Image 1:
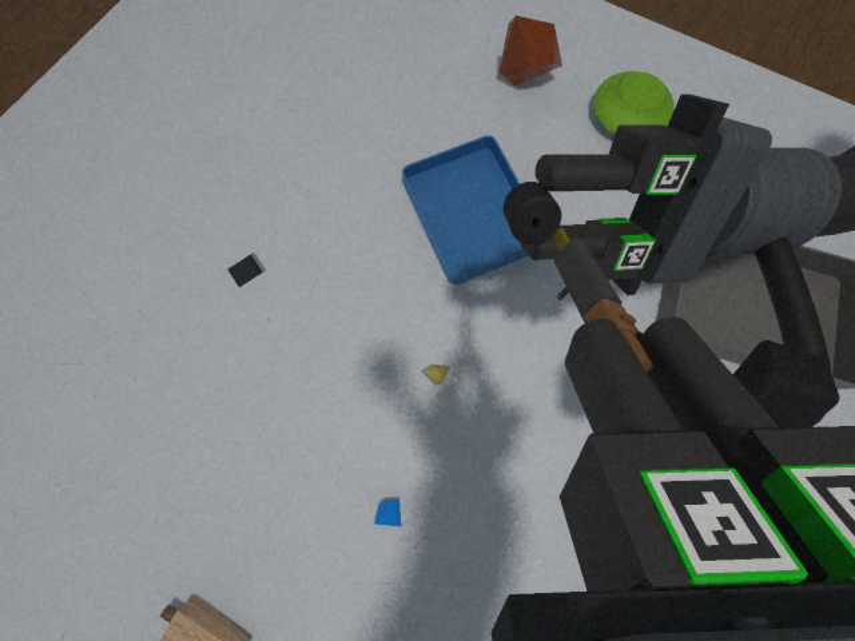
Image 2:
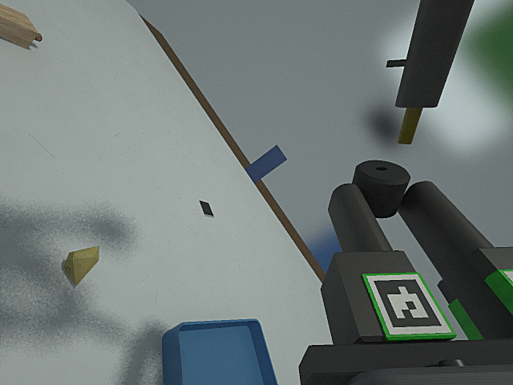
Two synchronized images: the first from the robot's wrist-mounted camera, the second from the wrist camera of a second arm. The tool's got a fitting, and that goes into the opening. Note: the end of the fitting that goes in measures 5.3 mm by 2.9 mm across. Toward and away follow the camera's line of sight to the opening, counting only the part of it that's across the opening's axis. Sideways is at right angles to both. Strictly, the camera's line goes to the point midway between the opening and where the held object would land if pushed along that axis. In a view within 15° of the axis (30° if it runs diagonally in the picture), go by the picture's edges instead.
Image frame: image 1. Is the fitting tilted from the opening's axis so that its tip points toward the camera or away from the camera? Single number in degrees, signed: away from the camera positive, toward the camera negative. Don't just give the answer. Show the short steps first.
If it were straight, the fitting would be seen about 33° from end-on
It's seen about 37° from end-on
Its rear end leans 37 - 33 = 4° away from the camera, so its tip points toward the camera
Answer: -4
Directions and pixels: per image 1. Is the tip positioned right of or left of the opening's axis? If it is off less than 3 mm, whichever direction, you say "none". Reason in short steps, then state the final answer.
Tip at (557, 233), opening at (535, 223)
Gap along the axis ≈ 14.5 mm
Pushed straight in, it lands at (548, 218)
Its miss has a component of 14.0 px right
Scale that way ≈ 2.39 px/mm
Offset = 14.0 / 2.39 = 5.9 mm
Answer: right
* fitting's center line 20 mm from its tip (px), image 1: (573, 260)
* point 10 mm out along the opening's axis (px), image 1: (540, 233)
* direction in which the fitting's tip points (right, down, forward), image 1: [-0.05, -0.71, 0.71]
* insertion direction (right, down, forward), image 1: [-0.03, -0.65, 0.76]
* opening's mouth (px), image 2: (381, 168)
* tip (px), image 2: (404, 142)
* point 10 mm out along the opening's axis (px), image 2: (387, 148)
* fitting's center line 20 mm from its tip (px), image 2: (419, 89)
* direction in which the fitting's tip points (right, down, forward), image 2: [0.10, 0.81, 0.58]
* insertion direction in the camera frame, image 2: [0.03, 0.83, 0.56]
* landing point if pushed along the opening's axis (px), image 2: (393, 174)
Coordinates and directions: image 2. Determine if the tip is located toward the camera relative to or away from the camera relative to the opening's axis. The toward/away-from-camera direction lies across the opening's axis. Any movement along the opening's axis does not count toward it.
toward
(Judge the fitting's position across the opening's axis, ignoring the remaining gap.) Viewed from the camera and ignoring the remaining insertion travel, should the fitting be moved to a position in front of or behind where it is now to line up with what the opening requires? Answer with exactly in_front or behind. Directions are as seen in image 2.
behind
